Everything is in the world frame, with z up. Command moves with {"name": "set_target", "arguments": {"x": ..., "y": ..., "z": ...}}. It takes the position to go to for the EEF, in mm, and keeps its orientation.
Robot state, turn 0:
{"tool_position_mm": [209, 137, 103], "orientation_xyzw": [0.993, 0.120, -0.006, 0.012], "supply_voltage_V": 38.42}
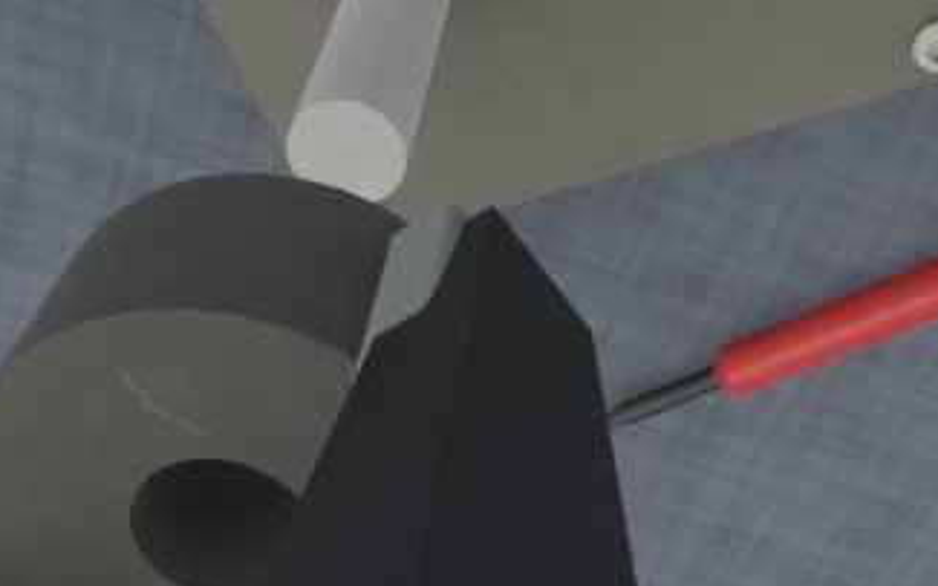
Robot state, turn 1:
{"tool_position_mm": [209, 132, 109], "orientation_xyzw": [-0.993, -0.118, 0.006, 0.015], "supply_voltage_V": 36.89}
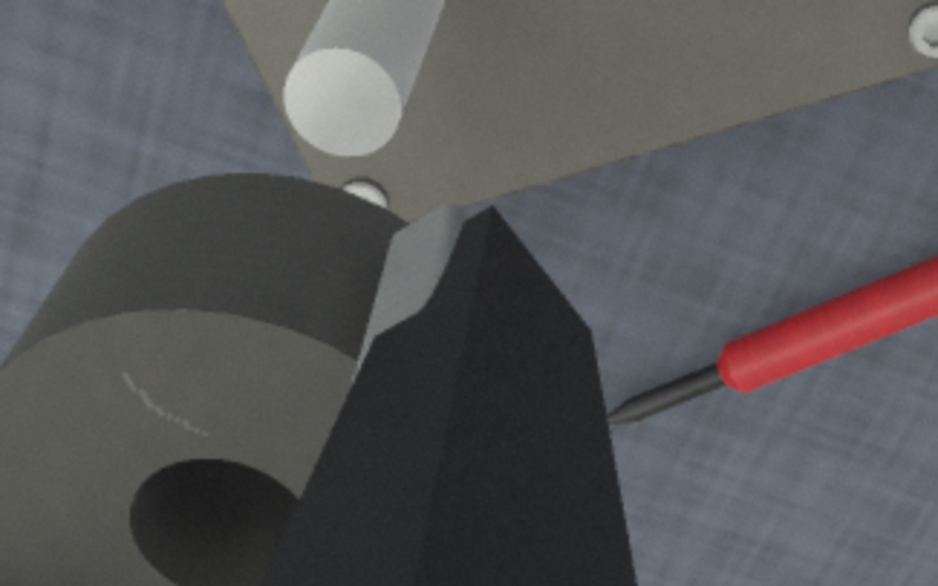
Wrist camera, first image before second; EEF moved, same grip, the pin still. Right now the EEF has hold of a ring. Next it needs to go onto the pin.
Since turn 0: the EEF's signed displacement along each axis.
[0, -5, 6]
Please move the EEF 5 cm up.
{"name": "set_target", "arguments": {"x": 209, "y": 132, "z": 159}}
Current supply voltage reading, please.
36.89 V
